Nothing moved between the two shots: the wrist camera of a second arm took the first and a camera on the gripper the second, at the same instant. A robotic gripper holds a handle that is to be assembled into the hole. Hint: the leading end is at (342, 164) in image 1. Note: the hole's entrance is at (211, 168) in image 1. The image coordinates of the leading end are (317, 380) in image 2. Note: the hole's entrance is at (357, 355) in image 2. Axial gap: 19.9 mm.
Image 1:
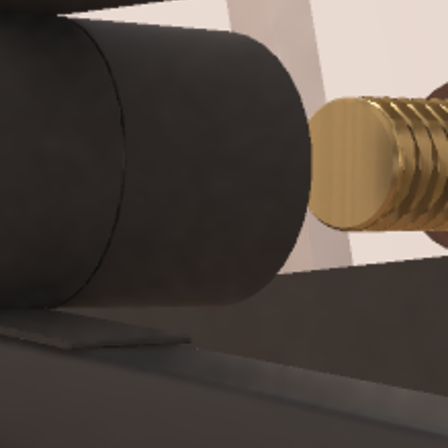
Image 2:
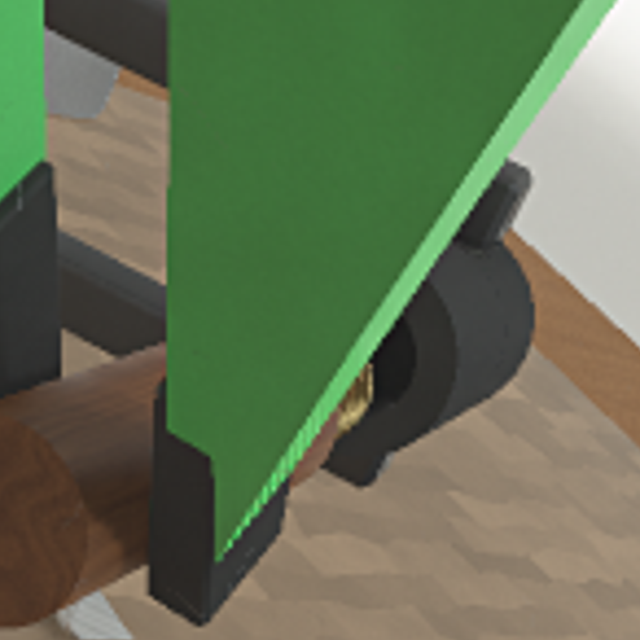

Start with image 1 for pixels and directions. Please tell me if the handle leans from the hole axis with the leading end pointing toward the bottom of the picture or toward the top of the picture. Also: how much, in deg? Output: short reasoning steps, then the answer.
Leading end at (342, 164)
10 mm back along its center line: (407, 164)
If it were straight, that would be at (408, 166)
The difference has a component of 2.0 px toward the top of the picture
At about 8.55 px/mm, that's 2.0 / 8.55 = 0.2 mm
Its back end leans asin(0.2 / 10) = 1° that way, so its leading end points toward the bottom of the picture
Answer: Down, 1°

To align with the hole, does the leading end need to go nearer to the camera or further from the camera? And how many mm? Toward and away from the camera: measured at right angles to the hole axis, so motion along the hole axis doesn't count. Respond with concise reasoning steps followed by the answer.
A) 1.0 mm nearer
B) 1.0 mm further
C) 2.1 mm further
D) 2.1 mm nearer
Image 1: leading end at (342, 164), hole at (211, 168)
Image 2: leading end at (317, 380), hole at (357, 355)
Let g be the gap along the axis, d the offset away from image 1's camera, and s the offset downward in image 1
s ≈ -1.1 mm
In image 1 it looks 14.2 mm out along the axis: 0.78 g - 0.63 d = 14.2
In image 2 it looks 0.9 mm across the axis (down is positive): 0.76 d + 0.65 s = 0.9
Solving: g = 19.9 mm, d = 2.1 mm
Answer: D

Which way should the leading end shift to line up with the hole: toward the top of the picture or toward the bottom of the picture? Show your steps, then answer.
Leading end at (342, 164), hole at (211, 168)
Gap along the axis ≈ 19.9 mm
Pushed straight in, it lands at (199, 158)
Its miss has a component of 9.9 px toward the top of the picture
Scale that way ≈ 9.31 px/mm
Offset = 9.9 / 9.31 = 1.1 mm
Answer: Down
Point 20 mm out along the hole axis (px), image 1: (356, 174)
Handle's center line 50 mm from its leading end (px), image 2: (146, 454)
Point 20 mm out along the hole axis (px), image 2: (301, 380)
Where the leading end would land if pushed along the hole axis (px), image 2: (373, 355)

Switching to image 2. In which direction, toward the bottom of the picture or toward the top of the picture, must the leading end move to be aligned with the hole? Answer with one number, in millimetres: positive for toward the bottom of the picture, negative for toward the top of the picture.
-0.9
